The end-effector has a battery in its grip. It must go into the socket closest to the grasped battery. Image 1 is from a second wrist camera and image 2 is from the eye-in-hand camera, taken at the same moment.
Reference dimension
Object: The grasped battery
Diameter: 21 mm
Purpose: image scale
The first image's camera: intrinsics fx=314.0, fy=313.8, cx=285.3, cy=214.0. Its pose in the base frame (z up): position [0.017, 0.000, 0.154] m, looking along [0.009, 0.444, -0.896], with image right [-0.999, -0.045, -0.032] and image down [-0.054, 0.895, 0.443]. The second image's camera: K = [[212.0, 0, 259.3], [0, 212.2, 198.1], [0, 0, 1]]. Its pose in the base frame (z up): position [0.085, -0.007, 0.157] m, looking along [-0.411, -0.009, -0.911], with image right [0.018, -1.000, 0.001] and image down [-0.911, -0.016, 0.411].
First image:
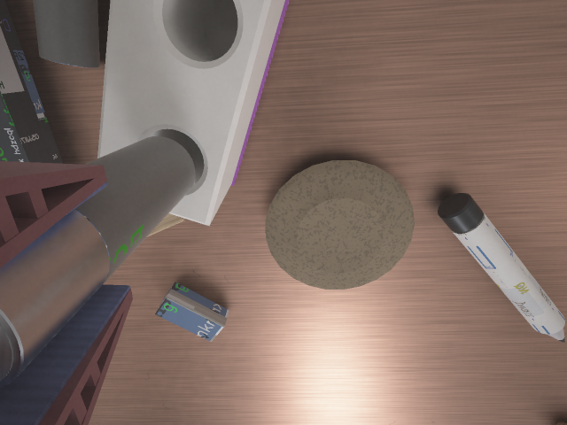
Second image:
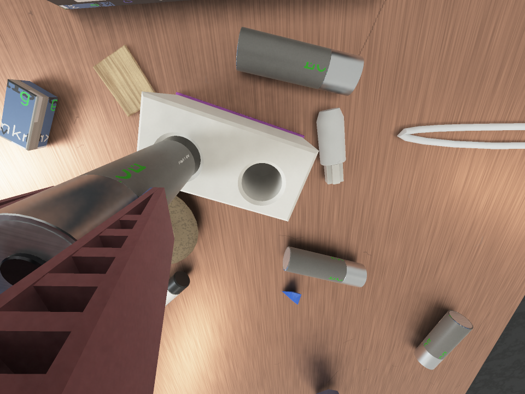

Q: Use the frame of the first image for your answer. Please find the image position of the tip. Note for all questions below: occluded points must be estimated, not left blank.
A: (163, 169)
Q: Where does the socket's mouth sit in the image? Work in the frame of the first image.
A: (170, 162)
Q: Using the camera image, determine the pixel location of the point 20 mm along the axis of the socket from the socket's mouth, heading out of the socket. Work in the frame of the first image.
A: (145, 183)
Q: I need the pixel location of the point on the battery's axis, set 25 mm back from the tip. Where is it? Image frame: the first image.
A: (123, 197)
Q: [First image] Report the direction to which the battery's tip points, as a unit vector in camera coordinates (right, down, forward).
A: [0.03, -0.41, 0.91]
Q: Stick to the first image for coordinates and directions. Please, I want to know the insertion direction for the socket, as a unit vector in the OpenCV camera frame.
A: [0.03, -0.44, 0.90]
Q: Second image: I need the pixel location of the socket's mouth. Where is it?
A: (177, 158)
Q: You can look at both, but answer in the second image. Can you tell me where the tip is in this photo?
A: (172, 162)
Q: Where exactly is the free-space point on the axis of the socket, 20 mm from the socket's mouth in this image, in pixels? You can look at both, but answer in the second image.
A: (160, 170)
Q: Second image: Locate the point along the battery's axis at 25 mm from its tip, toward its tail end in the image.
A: (149, 180)
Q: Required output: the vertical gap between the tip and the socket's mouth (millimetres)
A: 7.4 mm
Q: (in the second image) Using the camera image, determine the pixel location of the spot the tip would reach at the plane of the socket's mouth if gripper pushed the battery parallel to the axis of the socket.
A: (177, 159)
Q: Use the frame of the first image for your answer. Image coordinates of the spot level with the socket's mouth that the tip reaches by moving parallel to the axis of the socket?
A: (171, 162)
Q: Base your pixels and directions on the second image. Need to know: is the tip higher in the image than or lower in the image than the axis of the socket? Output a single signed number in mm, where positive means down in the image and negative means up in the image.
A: 0.2
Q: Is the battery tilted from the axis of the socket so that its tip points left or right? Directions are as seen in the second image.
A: Left
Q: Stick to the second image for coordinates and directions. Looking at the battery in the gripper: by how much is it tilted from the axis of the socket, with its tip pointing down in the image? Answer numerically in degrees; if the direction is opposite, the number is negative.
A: 0
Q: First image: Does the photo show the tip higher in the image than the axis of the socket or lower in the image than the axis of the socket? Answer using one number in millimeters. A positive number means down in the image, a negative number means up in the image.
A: 0.0
